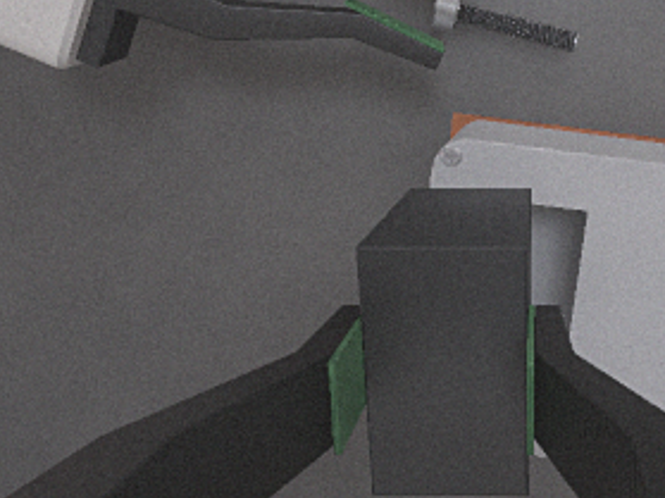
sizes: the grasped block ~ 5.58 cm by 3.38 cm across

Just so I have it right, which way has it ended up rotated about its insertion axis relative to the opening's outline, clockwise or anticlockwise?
Anticlockwise

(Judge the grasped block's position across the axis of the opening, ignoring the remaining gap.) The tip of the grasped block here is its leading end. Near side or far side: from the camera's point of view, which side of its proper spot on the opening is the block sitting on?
Near side

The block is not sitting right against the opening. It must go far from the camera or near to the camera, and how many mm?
Far from the camera, by 5.2 mm.

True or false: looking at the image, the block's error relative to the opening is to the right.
False

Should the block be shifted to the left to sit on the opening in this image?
No

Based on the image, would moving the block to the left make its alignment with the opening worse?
Yes
